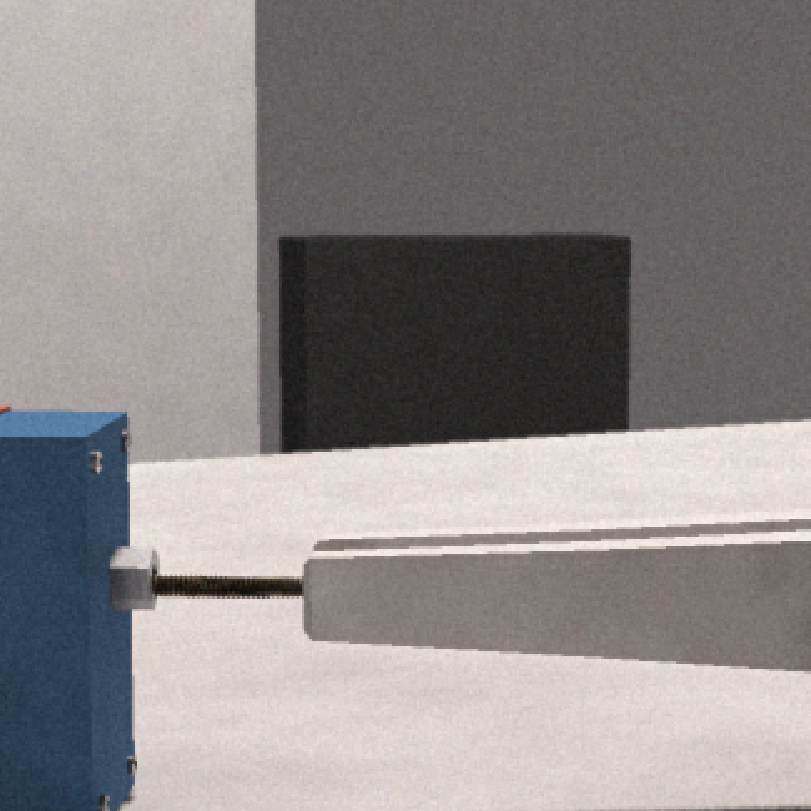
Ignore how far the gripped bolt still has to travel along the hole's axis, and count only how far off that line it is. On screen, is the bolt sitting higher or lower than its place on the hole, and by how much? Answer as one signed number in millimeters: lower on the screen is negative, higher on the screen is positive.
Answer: -1.5 mm
